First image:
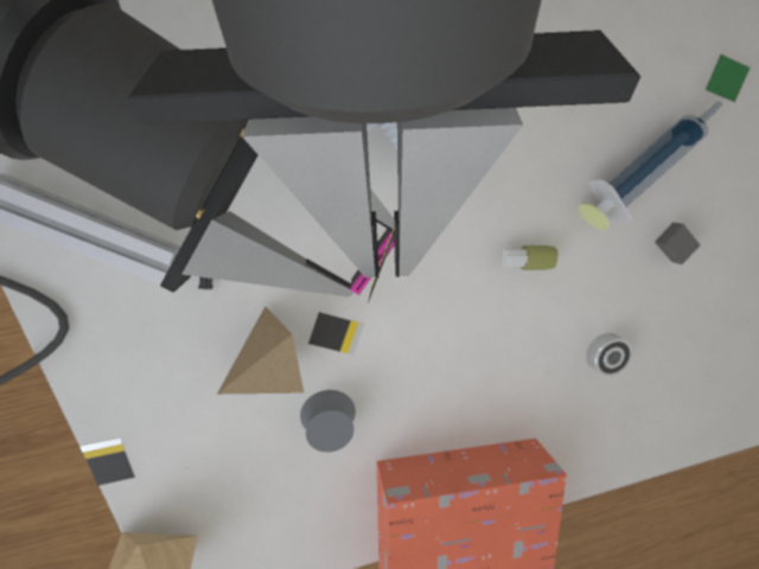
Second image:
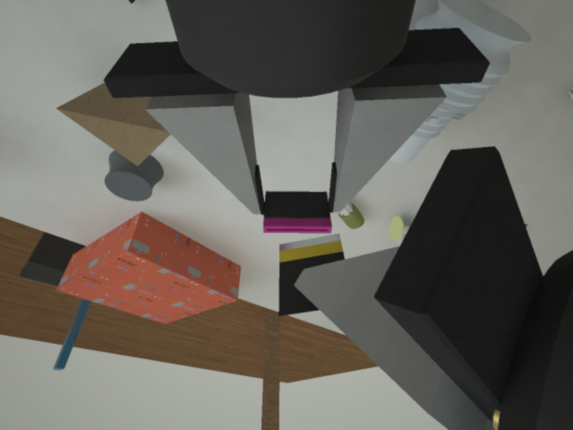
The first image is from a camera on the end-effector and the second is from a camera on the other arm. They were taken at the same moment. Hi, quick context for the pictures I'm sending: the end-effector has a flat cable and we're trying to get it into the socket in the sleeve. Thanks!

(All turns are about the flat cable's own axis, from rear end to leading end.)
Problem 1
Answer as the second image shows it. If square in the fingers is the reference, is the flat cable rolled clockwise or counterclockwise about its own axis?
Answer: Clockwise
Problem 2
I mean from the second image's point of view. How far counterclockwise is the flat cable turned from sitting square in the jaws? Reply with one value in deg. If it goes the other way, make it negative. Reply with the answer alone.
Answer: -23
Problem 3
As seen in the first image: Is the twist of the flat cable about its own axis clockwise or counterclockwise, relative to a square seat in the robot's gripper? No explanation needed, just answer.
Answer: Clockwise
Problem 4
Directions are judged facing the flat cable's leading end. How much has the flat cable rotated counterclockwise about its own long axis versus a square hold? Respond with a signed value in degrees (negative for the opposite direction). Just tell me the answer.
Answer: 23
